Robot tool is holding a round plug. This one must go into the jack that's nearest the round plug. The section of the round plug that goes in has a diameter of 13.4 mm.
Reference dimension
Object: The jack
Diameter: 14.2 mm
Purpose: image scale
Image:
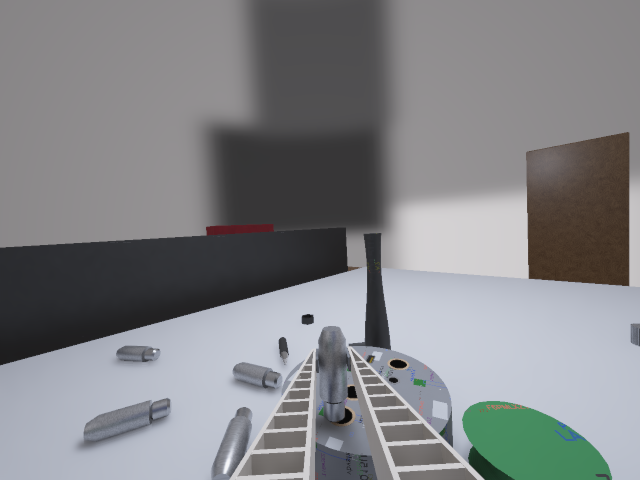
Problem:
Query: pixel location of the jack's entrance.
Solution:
(341, 415)
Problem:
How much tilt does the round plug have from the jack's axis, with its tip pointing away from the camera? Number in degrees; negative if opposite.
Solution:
-5.7
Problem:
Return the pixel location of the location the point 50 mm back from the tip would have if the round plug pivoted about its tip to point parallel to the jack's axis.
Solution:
(330, 339)
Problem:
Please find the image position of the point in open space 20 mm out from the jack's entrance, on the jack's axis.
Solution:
(339, 385)
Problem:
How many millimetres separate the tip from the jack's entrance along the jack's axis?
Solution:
1.5 mm
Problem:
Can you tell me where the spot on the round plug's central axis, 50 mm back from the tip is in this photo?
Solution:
(331, 336)
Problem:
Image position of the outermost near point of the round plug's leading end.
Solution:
(334, 422)
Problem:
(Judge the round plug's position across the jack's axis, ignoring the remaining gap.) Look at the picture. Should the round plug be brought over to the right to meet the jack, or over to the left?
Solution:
right
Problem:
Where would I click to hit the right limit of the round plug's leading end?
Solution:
(341, 417)
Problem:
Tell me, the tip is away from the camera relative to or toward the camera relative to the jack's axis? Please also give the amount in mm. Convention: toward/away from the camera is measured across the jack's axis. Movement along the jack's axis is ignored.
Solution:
Toward, 3.6 mm
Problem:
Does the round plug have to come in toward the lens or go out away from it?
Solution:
out
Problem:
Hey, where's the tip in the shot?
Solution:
(334, 417)
